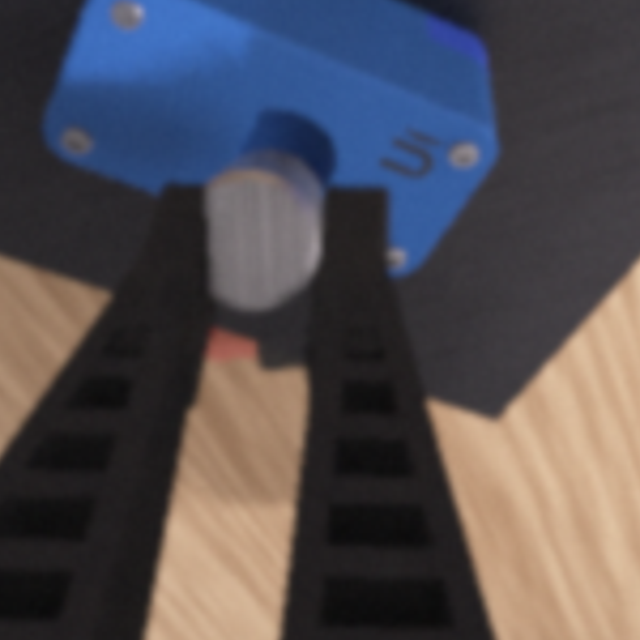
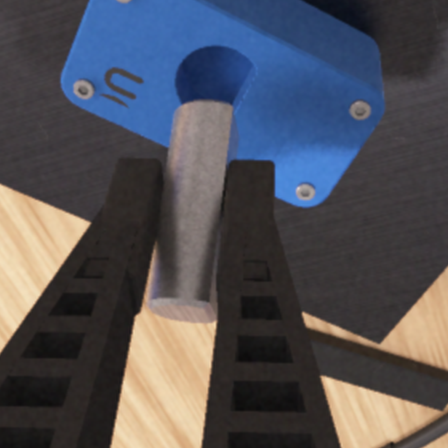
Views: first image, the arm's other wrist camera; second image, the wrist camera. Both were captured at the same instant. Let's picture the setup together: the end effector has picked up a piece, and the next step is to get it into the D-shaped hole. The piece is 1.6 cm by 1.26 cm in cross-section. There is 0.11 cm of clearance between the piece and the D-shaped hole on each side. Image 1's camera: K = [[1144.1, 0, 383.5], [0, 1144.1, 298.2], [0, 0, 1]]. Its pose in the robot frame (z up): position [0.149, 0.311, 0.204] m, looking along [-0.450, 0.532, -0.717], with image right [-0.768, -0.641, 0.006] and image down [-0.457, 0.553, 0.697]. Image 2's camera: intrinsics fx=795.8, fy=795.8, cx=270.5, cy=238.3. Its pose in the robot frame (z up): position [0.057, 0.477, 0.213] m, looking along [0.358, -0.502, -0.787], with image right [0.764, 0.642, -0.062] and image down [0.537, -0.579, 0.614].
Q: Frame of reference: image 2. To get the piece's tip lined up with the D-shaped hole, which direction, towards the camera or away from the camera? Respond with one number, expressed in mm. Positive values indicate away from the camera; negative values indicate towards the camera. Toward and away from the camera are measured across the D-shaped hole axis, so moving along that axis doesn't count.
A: -0.4
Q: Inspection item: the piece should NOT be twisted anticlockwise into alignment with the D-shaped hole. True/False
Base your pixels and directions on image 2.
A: True
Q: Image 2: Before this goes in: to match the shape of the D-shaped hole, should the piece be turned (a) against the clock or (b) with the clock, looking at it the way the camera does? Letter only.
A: b
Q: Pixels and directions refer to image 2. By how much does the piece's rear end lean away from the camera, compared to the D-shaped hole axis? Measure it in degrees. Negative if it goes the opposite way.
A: +33
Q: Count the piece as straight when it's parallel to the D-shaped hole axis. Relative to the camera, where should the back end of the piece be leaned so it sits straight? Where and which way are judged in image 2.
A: Toward the camera
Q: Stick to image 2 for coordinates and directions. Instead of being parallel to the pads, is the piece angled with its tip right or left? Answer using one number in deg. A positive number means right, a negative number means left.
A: +4
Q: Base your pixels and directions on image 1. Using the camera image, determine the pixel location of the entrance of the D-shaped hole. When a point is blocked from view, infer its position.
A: [277, 158]
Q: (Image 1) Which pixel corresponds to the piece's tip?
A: [268, 204]
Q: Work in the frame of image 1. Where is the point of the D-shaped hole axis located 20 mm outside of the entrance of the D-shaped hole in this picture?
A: [268, 244]
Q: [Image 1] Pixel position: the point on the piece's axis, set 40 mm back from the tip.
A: [249, 240]
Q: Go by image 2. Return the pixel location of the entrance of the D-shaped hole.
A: [218, 86]
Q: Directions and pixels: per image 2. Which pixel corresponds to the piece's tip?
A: [214, 116]
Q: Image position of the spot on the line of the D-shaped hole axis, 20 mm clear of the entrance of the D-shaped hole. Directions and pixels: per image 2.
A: [206, 134]
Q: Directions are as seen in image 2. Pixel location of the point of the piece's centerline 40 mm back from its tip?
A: [189, 310]
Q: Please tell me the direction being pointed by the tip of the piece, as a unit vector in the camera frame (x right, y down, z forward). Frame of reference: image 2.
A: [0.09, -0.94, 0.32]
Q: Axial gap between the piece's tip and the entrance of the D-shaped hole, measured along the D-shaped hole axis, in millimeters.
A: 11.7 mm
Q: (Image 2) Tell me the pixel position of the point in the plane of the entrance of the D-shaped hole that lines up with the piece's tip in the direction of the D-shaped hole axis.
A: [220, 89]
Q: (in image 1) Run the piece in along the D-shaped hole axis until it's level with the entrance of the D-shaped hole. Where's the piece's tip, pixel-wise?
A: [273, 155]
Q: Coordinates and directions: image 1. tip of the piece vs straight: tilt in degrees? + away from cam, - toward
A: +33°
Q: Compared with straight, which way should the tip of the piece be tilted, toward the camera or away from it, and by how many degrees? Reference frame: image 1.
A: Toward the camera, 33°
